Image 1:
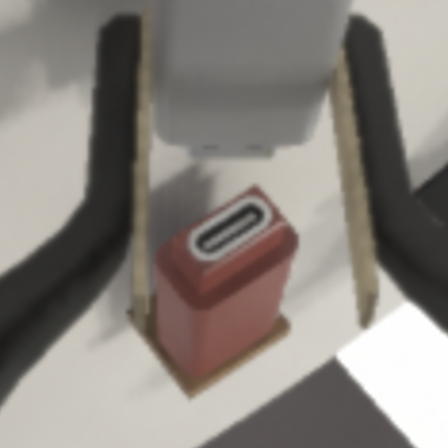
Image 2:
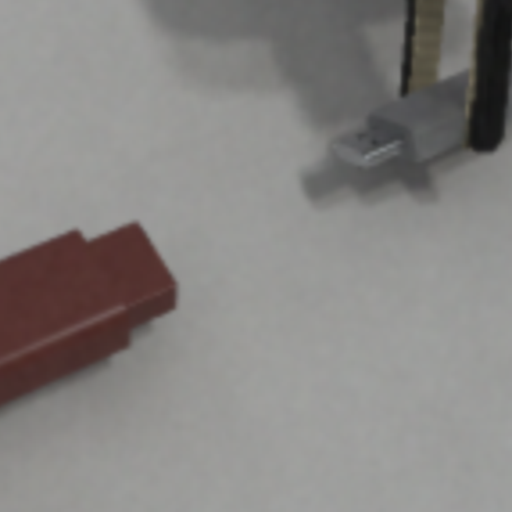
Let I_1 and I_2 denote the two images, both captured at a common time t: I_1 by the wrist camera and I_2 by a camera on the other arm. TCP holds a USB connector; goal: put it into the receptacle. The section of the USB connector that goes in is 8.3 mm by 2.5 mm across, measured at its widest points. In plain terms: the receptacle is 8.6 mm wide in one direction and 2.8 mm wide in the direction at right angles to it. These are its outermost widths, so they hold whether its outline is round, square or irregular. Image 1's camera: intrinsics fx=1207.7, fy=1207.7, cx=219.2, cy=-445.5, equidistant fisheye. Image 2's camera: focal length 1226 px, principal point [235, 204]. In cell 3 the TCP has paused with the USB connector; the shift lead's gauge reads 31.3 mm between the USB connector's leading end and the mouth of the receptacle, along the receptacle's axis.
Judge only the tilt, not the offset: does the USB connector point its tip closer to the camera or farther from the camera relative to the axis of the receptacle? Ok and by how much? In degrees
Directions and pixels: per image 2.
1° farther
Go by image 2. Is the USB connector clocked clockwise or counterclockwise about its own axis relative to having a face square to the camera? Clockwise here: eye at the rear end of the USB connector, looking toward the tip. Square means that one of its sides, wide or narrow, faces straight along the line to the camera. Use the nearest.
Counterclockwise
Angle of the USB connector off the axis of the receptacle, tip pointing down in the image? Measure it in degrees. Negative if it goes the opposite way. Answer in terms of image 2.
1
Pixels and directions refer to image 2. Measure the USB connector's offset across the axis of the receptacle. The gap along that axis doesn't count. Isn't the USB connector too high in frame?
Yes
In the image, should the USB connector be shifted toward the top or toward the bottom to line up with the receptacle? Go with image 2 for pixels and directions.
Toward the bottom
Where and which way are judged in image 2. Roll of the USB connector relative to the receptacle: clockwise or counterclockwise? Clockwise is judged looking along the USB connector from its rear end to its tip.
Clockwise
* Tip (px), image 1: [230, 147]
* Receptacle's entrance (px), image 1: [230, 228]
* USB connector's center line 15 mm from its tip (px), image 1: [239, 77]
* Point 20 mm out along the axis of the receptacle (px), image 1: [238, 164]
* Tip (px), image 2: [349, 156]
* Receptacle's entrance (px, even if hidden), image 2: [158, 263]
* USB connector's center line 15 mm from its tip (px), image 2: [437, 117]
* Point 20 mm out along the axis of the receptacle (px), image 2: [289, 207]
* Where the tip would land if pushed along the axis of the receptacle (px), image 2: [148, 241]
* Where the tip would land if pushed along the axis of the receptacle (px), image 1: [218, 253]
